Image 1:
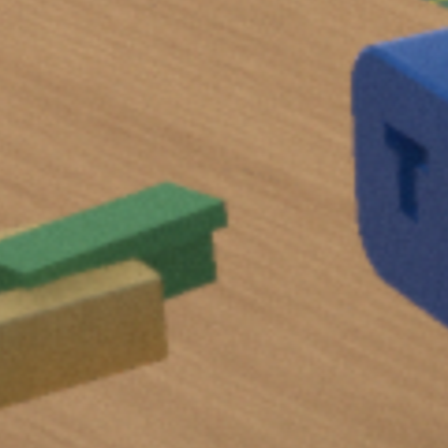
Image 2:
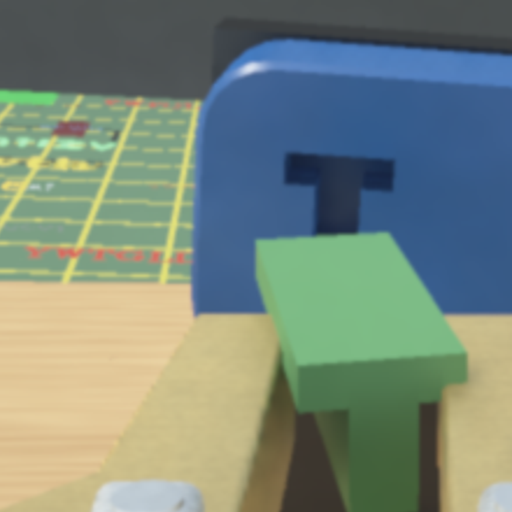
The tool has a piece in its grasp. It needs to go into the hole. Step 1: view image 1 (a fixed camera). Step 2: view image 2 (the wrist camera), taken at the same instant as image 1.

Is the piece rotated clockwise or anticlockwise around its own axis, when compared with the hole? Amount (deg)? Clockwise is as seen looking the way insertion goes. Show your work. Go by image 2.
Across its tip, its midline runs from (257, 304) to (388, 295)
Matched to the hole, that would run from (257, 299) to (388, 300)
So it's rolled about 4° anticlockwise
Answer: anticlockwise, 4°
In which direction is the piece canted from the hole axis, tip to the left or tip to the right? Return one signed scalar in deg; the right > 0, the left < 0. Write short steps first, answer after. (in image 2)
Tip at (323, 299)
30 mm back along its center line: (374, 416)
If it were straight, that would be at (299, 414)
The difference has a component of 73.5 px to the right
At about 11.9 px/mm, that's 73.5 / 11.9 = 6.2 mm
Its back end leans asin(6.2 / 30) = 12° that way, so its tip points to the left
Answer: -12
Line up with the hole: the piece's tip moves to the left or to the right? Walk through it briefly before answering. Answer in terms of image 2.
Tip at (323, 299), hole at (336, 209)
Gap along the axis ≈ 34.5 mm
Pushed straight in, it lands at (341, 213)
Its miss has a component of 5.4 px to the right
Scale that way ≈ 7.78 px/mm
Offset = 5.4 / 7.78 = 0.7 mm
Answer: left
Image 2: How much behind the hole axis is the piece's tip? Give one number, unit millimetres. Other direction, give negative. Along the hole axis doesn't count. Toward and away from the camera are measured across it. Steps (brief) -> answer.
Image 2: tip at (323, 299), hole at (336, 209)
Image 1: tip at (201, 233), hole at (407, 176)
Let g be the gap along the axis, d the offset away from image 2's camera, and s the offset to the right in image 2
s ≈ 0.7 mm
In image 2 it looks 9.6 mm out along the axis: 0.26 g + 0.96 d - 0.01 s = 9.6
In image 1 it looks 31.1 mm out along the axis: 0.91 g + 0.24 d - 0.35 s = 31.1
Solving: g = 34.3 mm, d = 0.7 mm
Answer: 0.7
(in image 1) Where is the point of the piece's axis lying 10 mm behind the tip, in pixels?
(145, 254)
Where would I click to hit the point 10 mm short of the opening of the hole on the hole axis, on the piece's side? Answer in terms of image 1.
(348, 190)
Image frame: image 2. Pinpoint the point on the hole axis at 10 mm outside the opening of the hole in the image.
(332, 230)
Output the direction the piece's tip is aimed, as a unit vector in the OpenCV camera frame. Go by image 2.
[-0.20, -0.26, 0.95]
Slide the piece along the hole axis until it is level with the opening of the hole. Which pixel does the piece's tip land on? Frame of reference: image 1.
(409, 181)
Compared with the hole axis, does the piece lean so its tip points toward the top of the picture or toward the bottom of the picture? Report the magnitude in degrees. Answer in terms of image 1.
up, 5°
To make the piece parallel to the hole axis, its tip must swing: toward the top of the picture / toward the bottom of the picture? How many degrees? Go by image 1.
down, 5°
